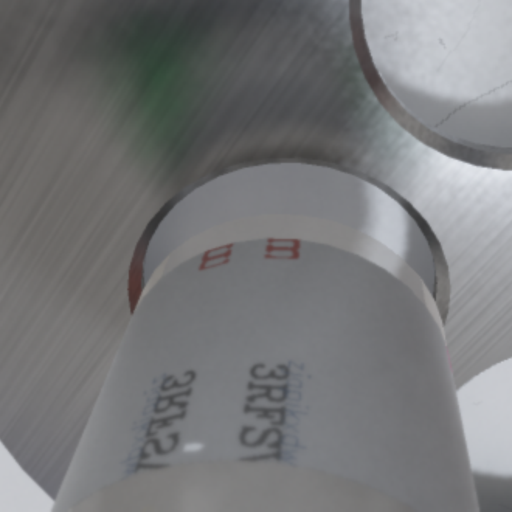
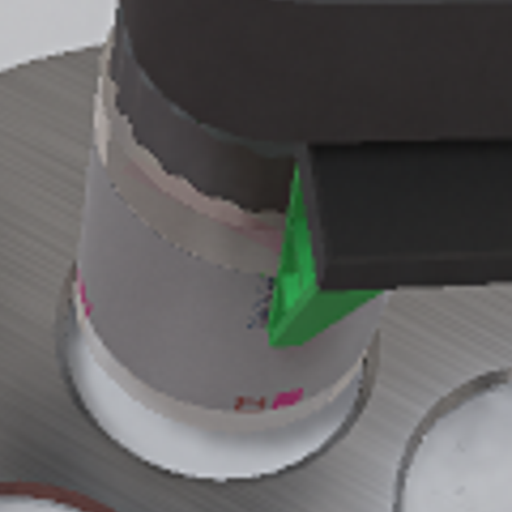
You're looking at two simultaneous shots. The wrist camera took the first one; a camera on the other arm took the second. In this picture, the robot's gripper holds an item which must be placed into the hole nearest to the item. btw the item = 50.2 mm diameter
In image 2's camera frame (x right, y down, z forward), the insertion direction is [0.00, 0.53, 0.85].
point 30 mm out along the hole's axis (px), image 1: (286, 435)
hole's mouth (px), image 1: (288, 300)
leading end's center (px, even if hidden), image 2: (223, 305)
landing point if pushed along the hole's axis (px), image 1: (288, 301)
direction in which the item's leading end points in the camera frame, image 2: [-0.03, 0.58, 0.82]
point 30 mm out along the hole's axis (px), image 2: (239, 243)
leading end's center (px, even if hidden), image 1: (288, 341)
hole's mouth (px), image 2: (218, 333)
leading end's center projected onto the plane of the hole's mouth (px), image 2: (217, 333)
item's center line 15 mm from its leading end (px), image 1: (281, 408)

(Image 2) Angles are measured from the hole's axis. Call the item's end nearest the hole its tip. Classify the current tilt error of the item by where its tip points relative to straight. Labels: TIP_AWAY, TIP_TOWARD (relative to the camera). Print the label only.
TIP_TOWARD

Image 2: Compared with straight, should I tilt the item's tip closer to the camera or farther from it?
Farther from the camera.
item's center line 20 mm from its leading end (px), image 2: (241, 237)

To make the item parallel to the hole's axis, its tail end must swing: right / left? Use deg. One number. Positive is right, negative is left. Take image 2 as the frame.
-1
